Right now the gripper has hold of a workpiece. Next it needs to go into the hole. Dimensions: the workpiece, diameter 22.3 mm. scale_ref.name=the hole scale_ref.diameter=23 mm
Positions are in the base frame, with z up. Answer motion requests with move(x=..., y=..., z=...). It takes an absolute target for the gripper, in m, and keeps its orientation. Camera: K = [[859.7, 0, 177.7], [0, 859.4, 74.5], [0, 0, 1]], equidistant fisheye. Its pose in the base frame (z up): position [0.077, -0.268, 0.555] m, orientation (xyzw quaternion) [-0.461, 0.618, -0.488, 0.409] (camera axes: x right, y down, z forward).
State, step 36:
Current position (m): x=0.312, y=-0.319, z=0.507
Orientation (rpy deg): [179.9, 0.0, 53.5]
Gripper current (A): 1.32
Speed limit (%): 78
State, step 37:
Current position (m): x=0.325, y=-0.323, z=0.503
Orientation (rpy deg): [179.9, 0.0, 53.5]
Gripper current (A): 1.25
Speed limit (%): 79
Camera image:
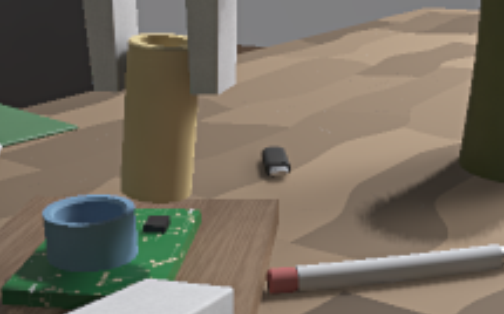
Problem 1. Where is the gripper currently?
x=0.325, y=-0.323, z=0.503
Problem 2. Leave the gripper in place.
move(x=0.325, y=-0.323, z=0.503)
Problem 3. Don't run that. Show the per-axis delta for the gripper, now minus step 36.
x=0.013, y=-0.004, z=-0.004
